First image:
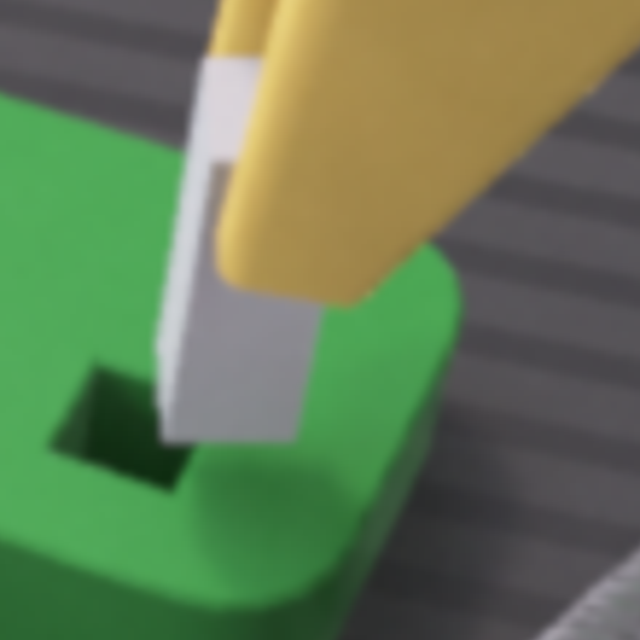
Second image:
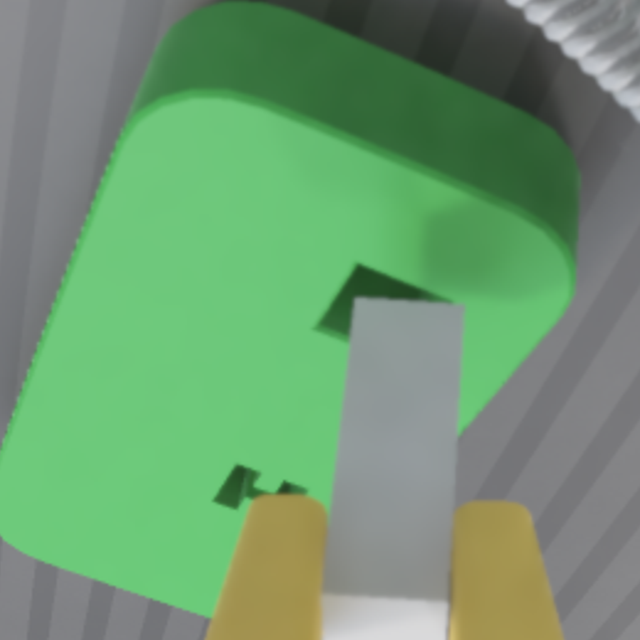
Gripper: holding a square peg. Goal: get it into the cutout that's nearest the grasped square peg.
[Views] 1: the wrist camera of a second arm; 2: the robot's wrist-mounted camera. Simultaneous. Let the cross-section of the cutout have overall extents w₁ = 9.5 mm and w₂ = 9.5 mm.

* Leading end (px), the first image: (225, 392)
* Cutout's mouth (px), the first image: (136, 424)
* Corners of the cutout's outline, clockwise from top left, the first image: (98, 360), (221, 401), (174, 490), (49, 448)
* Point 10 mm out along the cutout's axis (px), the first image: (153, 327)
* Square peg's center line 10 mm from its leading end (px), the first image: (243, 296)
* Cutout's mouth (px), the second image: (384, 316)
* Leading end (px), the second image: (409, 336)
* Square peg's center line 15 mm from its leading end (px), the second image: (396, 482)
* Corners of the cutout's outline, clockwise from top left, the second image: (356, 266), (453, 305), (409, 363), (316, 328)
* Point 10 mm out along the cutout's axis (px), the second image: (369, 402)
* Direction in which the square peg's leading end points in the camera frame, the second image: [0.05, -0.81, 0.59]
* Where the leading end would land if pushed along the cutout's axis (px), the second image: (417, 279)
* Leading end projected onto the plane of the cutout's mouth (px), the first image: (212, 457)

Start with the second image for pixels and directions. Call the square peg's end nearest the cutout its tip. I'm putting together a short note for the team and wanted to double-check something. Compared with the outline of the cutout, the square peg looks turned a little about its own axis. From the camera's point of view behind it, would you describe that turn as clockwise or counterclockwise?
Counterclockwise

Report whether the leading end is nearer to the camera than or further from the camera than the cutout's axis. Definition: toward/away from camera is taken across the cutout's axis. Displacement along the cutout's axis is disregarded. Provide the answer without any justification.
Nearer

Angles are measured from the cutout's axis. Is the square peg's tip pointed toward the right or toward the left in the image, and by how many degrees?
Toward the left, 3°
